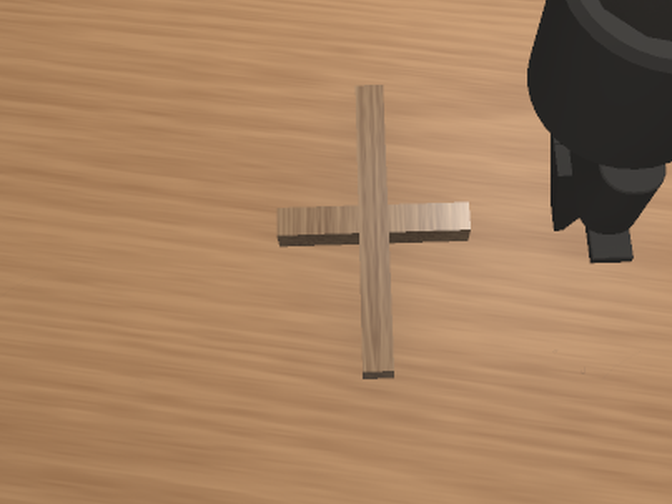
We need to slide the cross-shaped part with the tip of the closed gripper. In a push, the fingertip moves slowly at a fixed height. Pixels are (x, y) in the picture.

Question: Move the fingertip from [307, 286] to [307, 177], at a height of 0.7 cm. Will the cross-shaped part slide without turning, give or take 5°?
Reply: No
